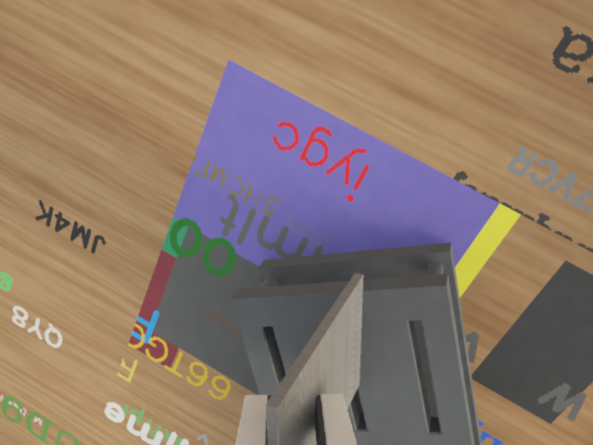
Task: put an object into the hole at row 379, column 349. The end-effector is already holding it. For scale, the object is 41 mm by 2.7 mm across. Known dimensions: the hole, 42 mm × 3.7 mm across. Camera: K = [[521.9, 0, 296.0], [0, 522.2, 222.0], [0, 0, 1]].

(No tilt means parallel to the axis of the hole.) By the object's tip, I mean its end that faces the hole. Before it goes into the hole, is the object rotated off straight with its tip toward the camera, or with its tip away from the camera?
It's rotated with its tip toward the camera.
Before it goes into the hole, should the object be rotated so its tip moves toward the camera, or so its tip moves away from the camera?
It should be rotated so its tip moves away from the camera.
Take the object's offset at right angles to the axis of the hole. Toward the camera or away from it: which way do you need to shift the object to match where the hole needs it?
Away
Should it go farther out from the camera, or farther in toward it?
Farther out from the camera, 19.9 mm.
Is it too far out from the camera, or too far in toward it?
Too far in toward the camera, 19.9 mm.
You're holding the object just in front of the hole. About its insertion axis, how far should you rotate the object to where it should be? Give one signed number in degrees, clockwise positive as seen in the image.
-13.2°
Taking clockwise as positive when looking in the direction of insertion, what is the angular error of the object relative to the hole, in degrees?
13.2°
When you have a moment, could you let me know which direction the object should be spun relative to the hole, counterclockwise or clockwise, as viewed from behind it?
Counterclockwise
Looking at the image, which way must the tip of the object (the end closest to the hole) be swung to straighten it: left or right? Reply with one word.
left
